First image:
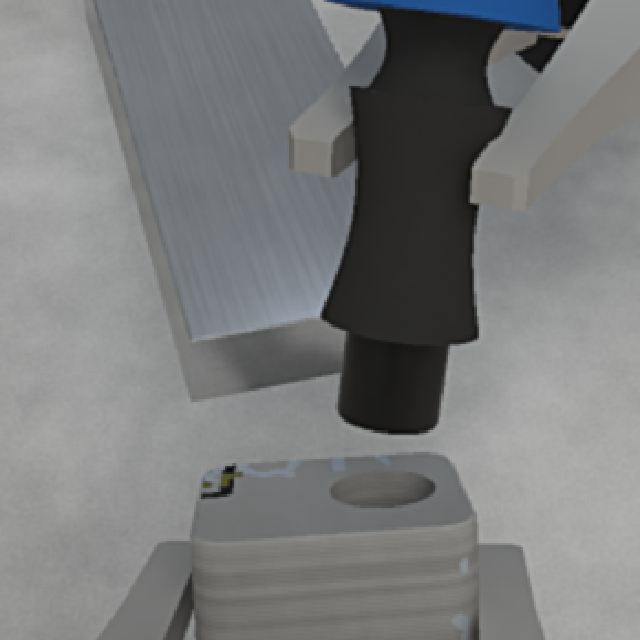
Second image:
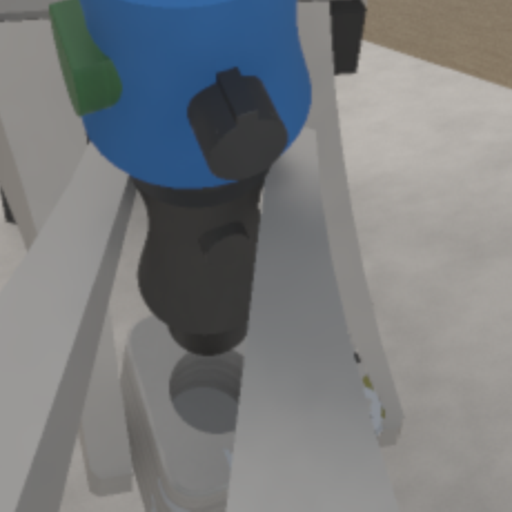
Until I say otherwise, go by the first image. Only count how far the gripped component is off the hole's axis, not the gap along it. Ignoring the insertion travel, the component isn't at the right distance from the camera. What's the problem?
It's too close to the camera.

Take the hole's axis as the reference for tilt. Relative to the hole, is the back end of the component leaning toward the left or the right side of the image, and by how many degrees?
Toward the right side, 9.3 degrees

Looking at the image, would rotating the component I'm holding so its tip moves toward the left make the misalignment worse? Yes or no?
Yes

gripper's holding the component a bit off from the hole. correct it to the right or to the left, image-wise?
to the left
